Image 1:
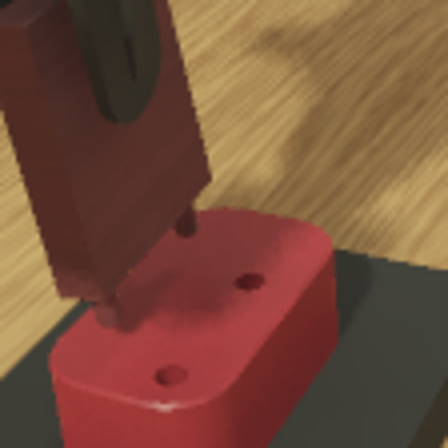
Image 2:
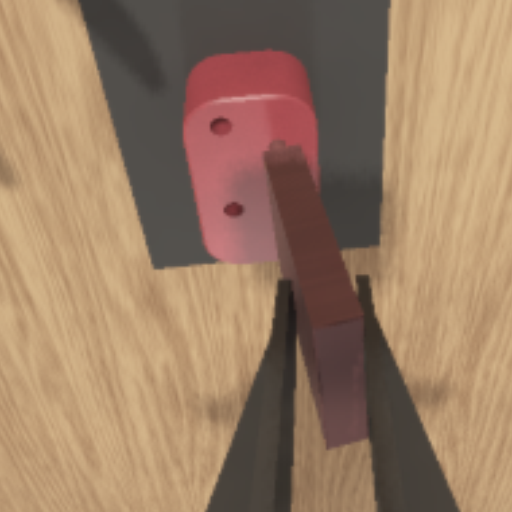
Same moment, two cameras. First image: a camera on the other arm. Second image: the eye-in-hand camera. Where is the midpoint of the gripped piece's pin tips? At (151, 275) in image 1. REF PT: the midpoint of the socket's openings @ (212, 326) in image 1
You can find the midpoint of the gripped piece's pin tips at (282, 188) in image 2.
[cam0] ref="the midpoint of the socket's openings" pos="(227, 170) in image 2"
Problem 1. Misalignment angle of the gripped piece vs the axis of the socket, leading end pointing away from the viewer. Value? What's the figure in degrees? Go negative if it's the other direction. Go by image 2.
+2
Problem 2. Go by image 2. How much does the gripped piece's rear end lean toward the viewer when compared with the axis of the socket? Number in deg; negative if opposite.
+2
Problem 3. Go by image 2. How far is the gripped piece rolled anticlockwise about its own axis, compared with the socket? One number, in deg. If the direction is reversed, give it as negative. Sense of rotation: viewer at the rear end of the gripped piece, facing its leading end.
+2
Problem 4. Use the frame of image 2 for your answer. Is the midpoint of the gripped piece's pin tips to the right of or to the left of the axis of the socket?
right
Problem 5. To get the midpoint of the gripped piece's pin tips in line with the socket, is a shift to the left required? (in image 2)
yes
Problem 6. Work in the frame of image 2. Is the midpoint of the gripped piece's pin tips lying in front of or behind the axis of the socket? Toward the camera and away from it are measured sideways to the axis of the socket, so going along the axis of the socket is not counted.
behind
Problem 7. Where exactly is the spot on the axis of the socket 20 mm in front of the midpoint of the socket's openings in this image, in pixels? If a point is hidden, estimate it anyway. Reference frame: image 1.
(201, 230)
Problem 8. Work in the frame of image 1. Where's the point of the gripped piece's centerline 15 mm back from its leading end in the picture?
(132, 204)
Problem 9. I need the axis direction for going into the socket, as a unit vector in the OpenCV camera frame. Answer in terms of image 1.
[0.09, 0.90, 0.42]
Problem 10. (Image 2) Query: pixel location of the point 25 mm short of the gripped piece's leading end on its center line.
(303, 257)
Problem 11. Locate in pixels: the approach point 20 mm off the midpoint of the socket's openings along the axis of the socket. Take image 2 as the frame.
(228, 224)
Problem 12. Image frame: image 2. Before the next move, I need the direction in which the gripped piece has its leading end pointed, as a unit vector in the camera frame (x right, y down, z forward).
[-0.22, -0.55, 0.81]
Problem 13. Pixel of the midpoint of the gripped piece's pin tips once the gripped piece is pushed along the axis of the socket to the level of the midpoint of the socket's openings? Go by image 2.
(281, 175)
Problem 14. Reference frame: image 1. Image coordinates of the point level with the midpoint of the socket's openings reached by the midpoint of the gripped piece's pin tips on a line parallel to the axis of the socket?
(154, 298)
